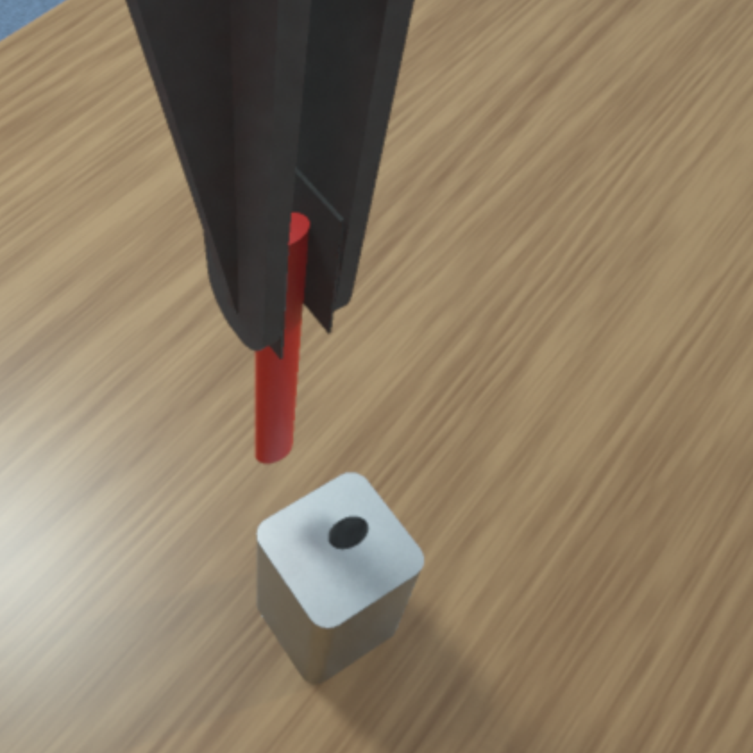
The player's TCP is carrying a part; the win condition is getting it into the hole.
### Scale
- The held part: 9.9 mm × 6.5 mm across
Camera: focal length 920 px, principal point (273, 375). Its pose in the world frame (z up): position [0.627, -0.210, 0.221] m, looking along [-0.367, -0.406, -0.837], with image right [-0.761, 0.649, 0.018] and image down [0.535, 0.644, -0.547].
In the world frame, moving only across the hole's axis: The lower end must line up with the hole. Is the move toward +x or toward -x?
-x
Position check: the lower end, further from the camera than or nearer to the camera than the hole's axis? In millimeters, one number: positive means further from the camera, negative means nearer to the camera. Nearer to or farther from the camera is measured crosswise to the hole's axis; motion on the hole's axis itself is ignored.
8.0
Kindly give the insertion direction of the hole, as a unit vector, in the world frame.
[0.00, 0.00, -1.00]
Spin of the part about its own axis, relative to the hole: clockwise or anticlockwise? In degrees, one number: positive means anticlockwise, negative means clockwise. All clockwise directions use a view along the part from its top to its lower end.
2
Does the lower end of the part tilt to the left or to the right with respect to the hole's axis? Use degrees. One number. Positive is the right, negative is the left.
0
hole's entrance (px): (348, 532)
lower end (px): (273, 449)
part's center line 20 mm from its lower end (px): (275, 404)
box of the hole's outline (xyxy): [327, 515, 368, 549]
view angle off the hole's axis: 24 degrees
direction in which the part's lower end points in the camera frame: [-0.02, 0.55, 0.84]
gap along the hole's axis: 23.4 mm
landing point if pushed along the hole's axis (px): (272, 493)
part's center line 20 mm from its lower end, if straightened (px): (275, 404)
